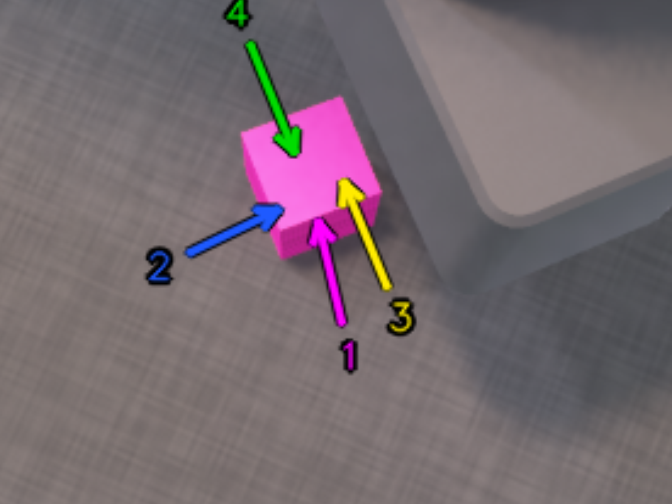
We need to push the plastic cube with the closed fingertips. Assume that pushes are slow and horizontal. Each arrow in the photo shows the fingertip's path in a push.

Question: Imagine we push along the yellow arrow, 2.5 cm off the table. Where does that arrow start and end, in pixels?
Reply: From (387, 286) to (344, 182)

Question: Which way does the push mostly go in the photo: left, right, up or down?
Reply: up

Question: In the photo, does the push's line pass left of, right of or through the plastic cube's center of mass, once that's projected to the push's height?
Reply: Right of it

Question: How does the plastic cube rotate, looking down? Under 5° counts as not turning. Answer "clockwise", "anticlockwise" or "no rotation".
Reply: anticlockwise
